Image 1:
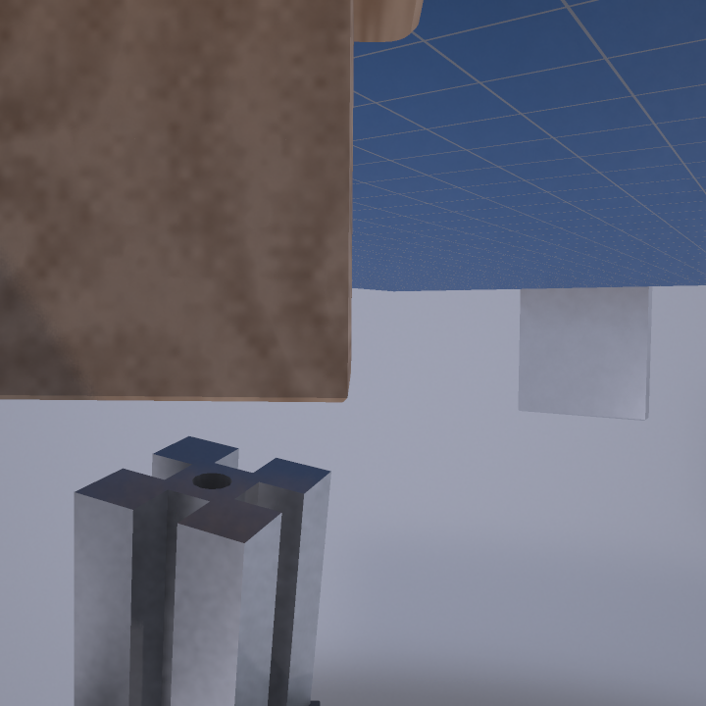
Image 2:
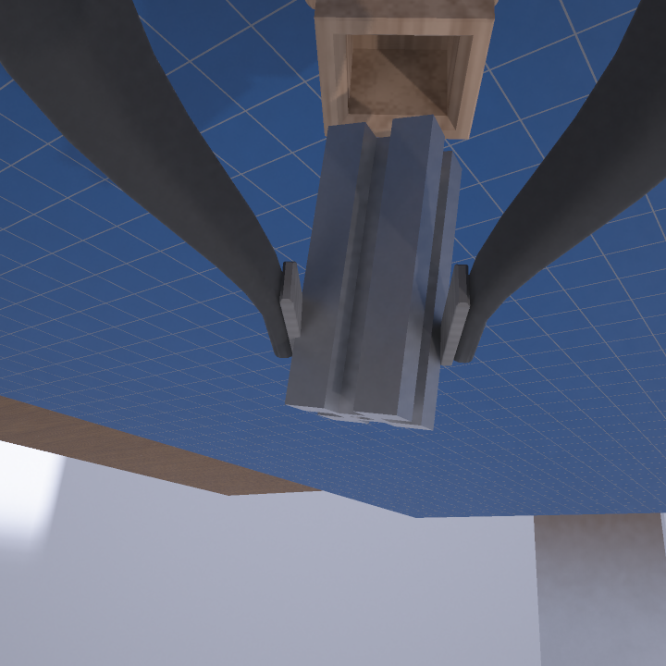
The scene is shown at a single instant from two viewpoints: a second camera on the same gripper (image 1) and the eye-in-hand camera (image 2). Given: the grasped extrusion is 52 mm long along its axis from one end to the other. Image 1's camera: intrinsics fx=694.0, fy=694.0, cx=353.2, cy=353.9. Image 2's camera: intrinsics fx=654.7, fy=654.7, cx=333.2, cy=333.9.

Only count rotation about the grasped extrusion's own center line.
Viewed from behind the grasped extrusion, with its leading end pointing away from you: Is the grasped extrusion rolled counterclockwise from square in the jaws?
Yes
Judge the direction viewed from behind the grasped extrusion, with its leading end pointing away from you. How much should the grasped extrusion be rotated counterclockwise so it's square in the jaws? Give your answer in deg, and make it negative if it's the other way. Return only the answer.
-22
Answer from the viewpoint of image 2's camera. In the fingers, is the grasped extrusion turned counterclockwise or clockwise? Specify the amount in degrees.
22 degrees counterclockwise
